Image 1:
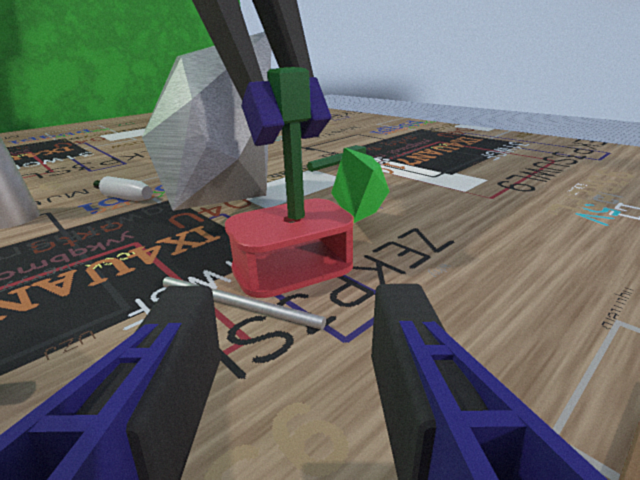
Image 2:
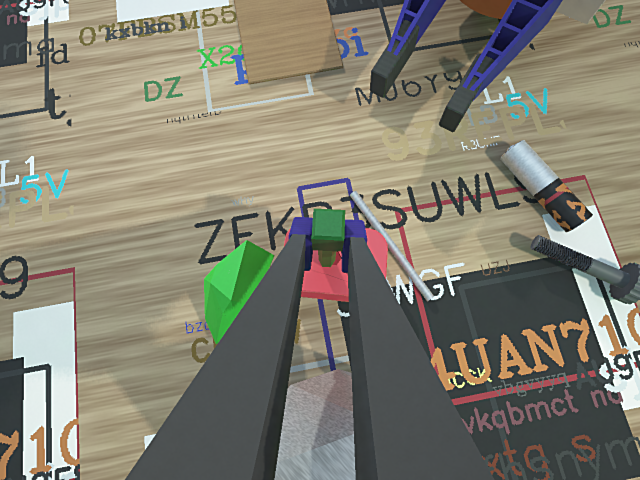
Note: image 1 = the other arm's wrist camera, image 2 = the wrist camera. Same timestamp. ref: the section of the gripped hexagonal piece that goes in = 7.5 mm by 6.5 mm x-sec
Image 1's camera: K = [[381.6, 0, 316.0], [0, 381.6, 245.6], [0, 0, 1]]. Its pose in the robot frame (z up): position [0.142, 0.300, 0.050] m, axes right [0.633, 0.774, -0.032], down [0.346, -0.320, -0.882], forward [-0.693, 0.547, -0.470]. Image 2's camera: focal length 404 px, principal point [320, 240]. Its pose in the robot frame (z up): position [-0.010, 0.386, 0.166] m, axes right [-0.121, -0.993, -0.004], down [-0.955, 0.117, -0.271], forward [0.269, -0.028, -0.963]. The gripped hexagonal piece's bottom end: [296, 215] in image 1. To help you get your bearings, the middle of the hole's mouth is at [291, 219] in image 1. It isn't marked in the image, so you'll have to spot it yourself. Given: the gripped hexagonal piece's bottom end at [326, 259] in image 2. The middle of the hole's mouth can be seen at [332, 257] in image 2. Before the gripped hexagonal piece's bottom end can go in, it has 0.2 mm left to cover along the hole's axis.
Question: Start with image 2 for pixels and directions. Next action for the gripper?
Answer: Roll the gripped hexagonal piece 2.8° clockwise, as seen from its rear end. Move the gripped hexagonal piece 3 mm to the right and 1 mm toward the top of the picture. Then push it straight in.
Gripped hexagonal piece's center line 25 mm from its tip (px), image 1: [292, 152]
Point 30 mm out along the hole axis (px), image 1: [286, 140]
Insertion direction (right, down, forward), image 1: [0.03, 0.88, 0.47]
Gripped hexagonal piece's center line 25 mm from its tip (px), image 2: [327, 245]
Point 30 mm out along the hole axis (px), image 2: [334, 239]
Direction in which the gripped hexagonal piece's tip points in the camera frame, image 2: [0.00, 0.27, 0.96]
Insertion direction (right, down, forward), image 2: [0.00, 0.27, 0.96]
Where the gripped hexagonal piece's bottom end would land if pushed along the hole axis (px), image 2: [326, 260]
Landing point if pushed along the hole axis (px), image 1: [296, 216]
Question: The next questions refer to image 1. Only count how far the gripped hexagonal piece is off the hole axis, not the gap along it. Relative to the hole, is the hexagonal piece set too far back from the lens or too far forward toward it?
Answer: Too far back from the lens, 2 mm.
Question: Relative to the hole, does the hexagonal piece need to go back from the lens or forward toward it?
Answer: Forward toward the lens, 2 mm.
